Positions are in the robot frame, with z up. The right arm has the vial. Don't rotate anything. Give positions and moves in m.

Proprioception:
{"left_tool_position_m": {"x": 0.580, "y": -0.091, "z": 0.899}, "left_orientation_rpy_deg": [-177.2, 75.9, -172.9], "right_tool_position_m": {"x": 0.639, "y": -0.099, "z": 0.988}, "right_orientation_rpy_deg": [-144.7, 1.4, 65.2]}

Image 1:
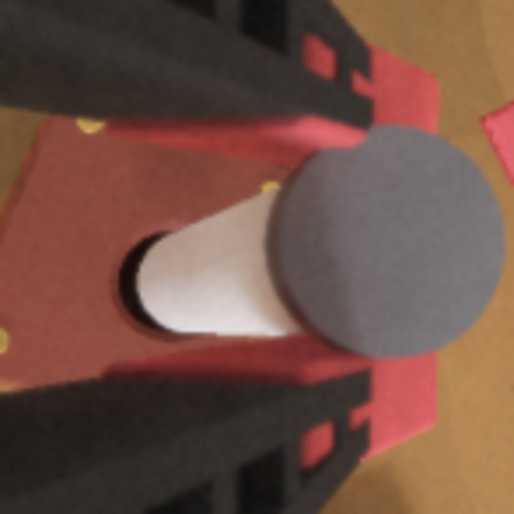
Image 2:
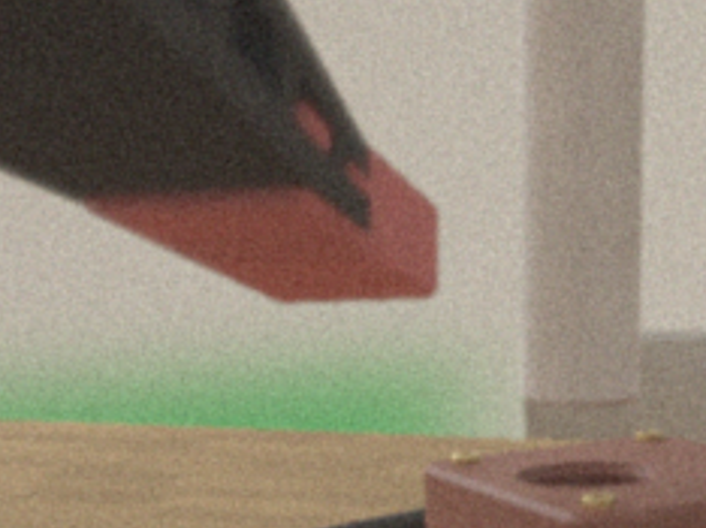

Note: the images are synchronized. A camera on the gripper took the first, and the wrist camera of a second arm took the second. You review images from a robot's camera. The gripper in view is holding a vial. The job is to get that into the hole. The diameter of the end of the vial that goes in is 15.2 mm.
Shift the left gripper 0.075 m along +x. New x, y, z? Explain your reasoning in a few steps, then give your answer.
Now at {"x": 0.580, "y": -0.091, "z": 0.899}
Move by {"x": 0.075, "y": 0.000, "z": 0.000}
x: 0.580 + 0.075 = 0.655
y: -0.091 + 0.000 = -0.091
z: 0.899 + 0.000 = 0.899
=> {"x": 0.655, "y": -0.091, "z": 0.899}
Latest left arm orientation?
[-177.2, 75.9, -172.9]
